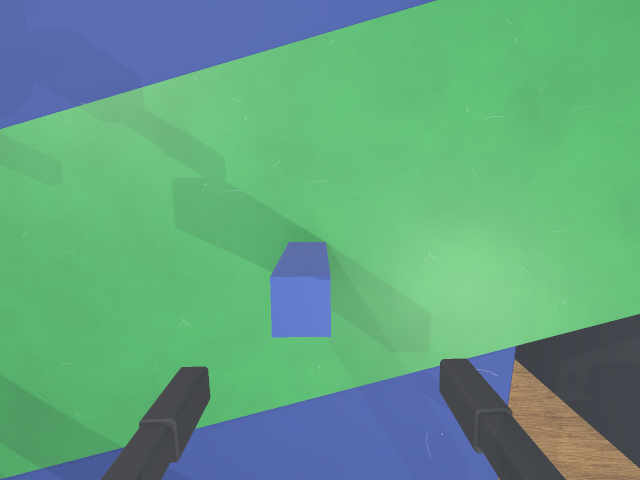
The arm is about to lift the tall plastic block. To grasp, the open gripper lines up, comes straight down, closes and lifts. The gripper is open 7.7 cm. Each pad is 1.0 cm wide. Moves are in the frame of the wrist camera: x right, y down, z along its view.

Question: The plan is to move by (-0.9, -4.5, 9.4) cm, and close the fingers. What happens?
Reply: The fingers miss it, and close on air.

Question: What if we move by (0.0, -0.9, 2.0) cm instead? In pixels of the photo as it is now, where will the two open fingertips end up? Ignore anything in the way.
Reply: (225, 339) and (422, 333)

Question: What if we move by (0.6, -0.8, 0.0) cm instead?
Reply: (228, 359) and (457, 352)

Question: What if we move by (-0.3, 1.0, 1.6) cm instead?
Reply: (215, 393) and (418, 387)

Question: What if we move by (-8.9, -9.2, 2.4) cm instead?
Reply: (6, 131) and (198, 125)

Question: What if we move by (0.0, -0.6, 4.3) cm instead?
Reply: (238, 331) and (407, 326)

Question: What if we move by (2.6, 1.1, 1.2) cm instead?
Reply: (290, 400) and (499, 394)

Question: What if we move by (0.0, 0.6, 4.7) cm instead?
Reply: (240, 355) and (405, 350)
